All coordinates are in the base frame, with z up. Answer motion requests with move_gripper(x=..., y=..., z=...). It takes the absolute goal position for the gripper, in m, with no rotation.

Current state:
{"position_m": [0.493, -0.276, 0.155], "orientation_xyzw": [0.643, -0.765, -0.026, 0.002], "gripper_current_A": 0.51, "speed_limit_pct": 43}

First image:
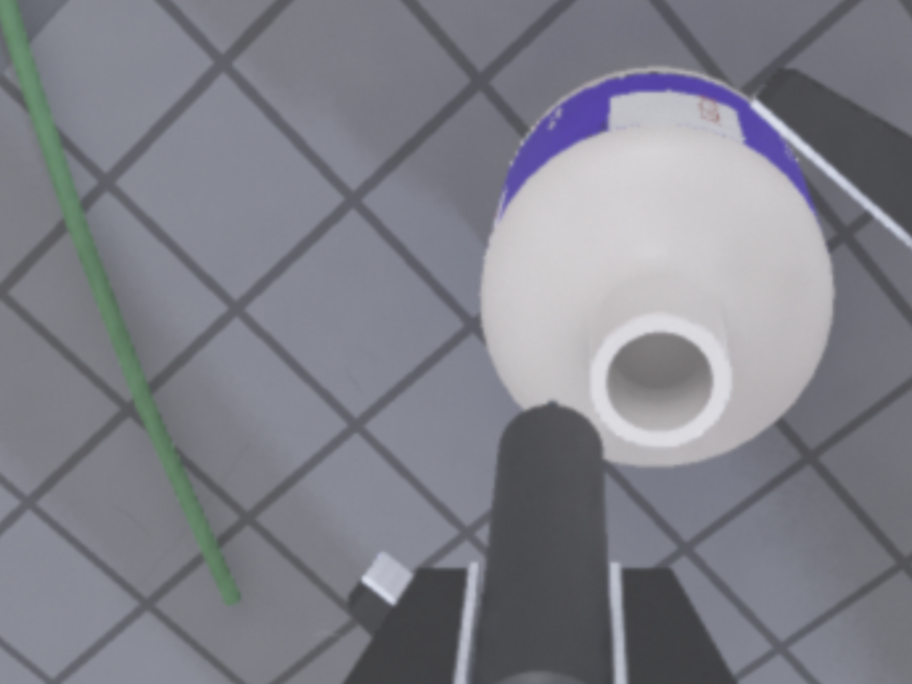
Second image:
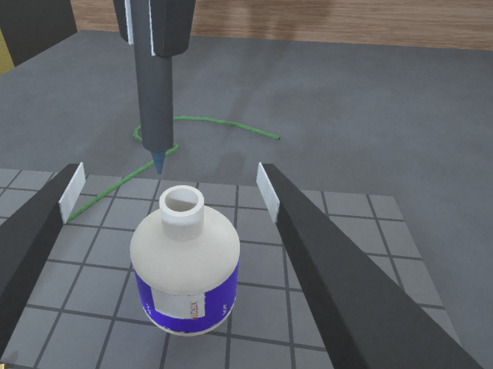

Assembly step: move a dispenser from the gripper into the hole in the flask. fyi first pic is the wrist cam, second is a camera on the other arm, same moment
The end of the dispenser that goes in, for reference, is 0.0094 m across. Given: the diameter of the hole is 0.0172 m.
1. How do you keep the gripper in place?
move_gripper(x=0.493, y=-0.276, z=0.155)
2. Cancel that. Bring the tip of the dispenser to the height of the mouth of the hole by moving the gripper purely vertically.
move_gripper(x=0.493, y=-0.276, z=0.147)
